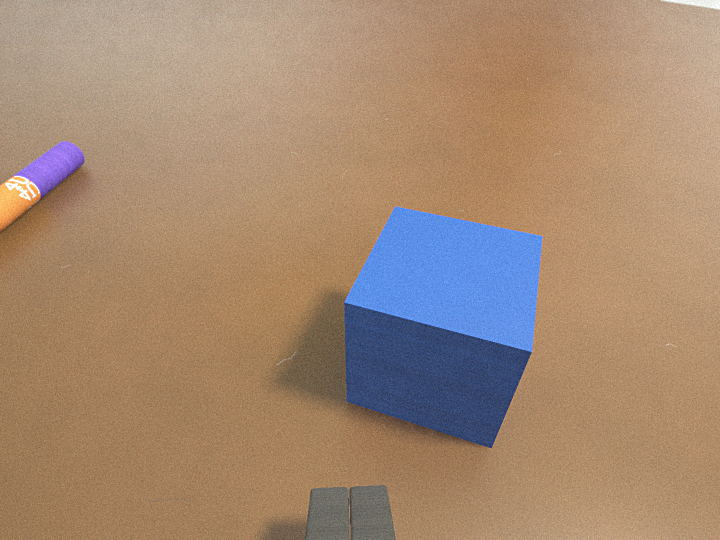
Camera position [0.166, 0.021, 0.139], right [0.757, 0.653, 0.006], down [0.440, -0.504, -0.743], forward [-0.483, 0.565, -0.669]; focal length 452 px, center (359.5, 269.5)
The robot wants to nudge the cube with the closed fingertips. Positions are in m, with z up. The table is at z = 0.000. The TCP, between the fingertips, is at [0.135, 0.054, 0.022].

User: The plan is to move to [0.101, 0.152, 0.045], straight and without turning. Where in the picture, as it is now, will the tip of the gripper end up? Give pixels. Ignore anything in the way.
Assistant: [456, 201]

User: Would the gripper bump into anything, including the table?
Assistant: Yes

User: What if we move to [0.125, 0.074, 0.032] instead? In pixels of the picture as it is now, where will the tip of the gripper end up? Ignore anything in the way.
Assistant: [370, 399]

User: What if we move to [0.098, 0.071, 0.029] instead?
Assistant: [294, 358]
